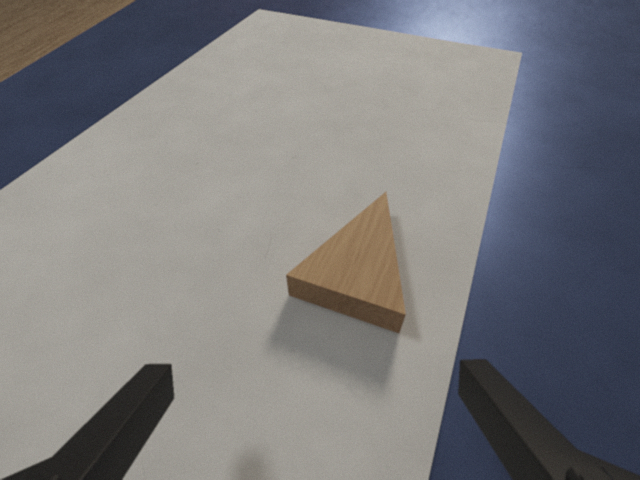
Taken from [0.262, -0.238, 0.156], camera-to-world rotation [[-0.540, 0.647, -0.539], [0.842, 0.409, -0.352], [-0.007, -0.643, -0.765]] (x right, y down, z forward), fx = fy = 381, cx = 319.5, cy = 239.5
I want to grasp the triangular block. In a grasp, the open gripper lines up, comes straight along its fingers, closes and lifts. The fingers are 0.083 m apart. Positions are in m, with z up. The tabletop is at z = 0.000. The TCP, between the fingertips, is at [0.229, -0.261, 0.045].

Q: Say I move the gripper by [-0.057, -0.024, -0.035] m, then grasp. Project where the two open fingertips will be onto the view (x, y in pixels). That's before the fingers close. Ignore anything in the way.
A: [251, 276] and [430, 274]

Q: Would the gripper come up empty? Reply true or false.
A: false

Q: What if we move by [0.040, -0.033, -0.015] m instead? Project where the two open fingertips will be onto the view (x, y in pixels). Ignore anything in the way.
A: [8, 454] and [291, 450]
